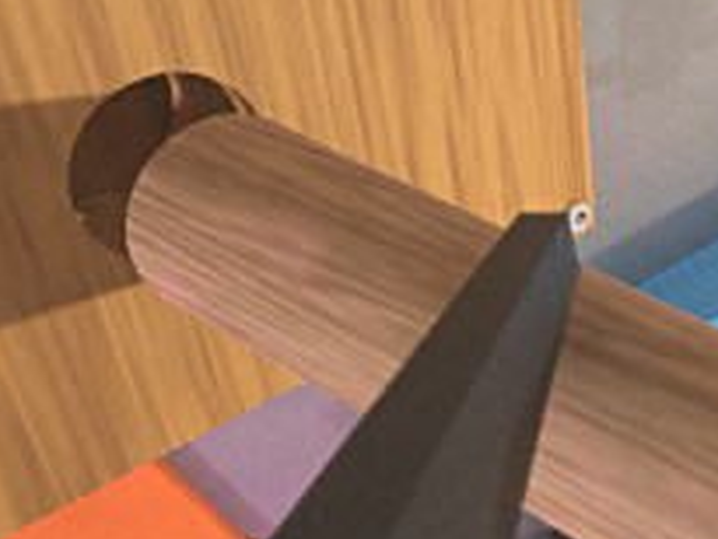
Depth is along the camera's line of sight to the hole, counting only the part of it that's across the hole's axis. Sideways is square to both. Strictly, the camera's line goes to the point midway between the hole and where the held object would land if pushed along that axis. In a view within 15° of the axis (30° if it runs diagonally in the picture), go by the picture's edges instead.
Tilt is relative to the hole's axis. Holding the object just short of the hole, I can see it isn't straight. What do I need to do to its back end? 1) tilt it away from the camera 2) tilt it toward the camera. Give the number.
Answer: 2
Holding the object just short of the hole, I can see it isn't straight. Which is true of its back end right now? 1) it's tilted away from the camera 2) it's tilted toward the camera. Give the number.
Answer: 1
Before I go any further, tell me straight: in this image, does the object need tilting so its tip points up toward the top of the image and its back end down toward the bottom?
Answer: Yes
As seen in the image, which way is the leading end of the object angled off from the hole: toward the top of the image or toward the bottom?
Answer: bottom
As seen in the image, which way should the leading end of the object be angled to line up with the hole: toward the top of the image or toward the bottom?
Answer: top
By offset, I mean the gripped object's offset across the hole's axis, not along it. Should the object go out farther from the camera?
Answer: No
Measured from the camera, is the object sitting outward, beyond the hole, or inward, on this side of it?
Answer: Outward
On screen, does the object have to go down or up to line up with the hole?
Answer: Up
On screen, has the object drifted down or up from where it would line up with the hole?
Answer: Down
